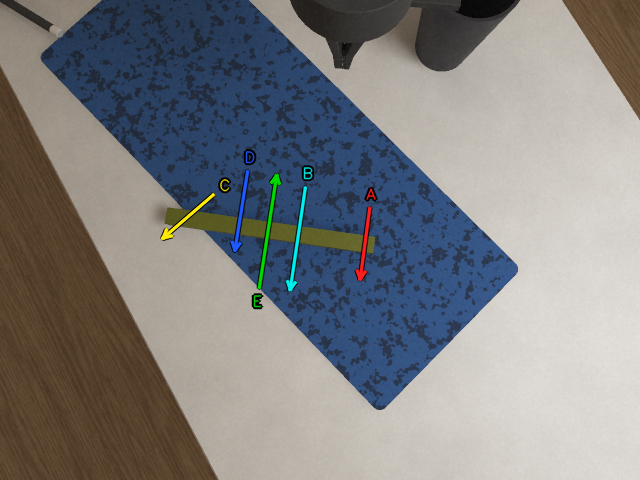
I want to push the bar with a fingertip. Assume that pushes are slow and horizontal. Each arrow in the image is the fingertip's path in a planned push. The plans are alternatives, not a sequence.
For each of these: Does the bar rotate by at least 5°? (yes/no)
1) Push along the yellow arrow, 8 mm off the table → yes
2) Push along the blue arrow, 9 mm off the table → yes
